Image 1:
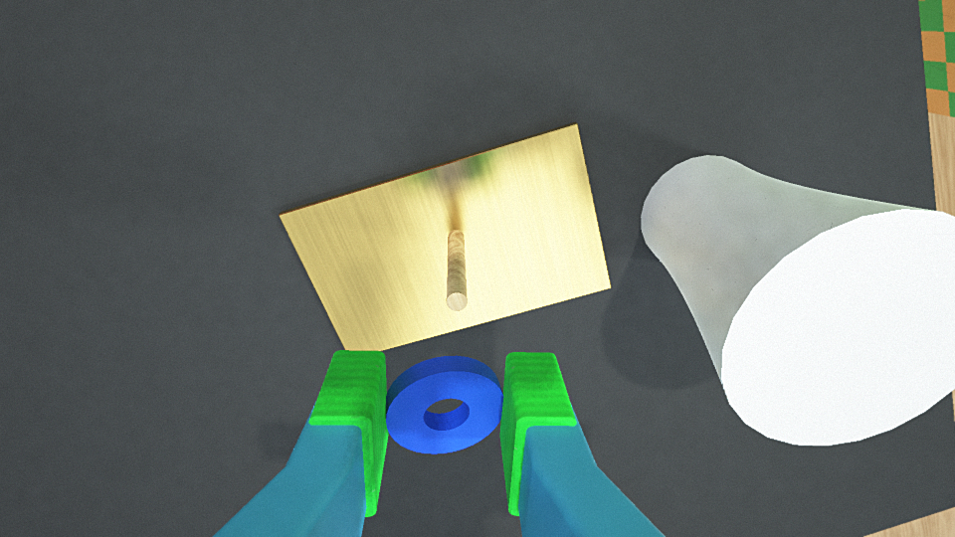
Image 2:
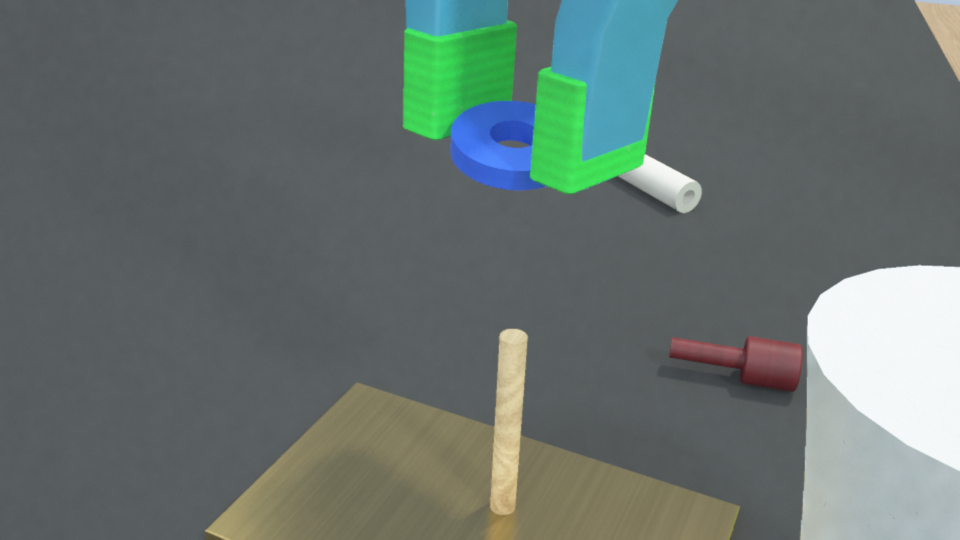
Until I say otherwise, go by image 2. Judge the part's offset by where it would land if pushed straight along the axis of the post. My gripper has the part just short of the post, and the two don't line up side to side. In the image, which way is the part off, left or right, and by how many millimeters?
Left, 3 mm

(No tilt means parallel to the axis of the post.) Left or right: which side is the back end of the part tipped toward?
Right

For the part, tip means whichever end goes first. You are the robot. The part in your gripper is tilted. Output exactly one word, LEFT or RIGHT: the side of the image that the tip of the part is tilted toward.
LEFT

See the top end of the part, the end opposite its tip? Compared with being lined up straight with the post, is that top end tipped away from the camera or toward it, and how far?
Toward the camera, 12 degrees.

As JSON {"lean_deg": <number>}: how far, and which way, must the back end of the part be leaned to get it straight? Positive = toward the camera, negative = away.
{"lean_deg": -12}

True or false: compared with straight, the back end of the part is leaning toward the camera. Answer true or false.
true

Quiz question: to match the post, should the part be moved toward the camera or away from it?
Toward it
